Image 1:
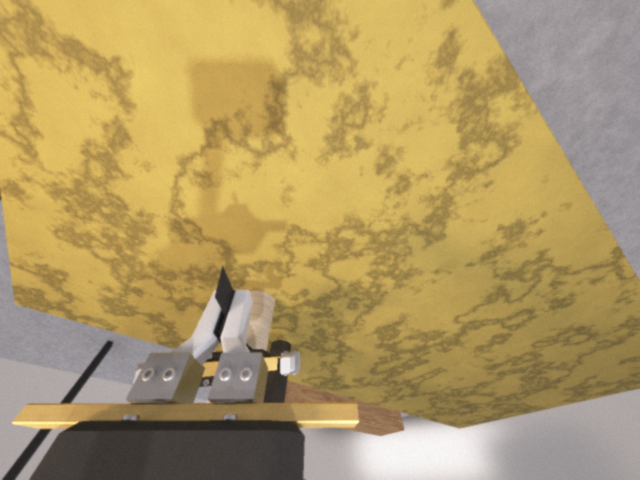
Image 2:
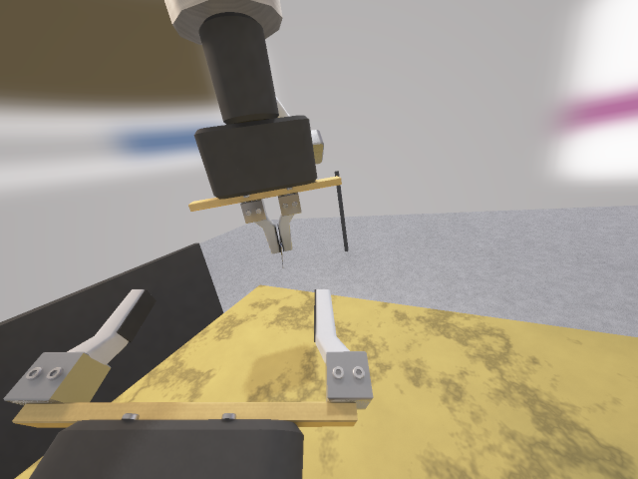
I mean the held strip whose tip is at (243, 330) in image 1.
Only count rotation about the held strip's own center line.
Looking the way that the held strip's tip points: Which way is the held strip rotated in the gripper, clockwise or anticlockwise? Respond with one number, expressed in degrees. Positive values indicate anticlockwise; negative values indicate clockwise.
7.9
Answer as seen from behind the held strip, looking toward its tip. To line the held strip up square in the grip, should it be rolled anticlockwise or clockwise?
Clockwise
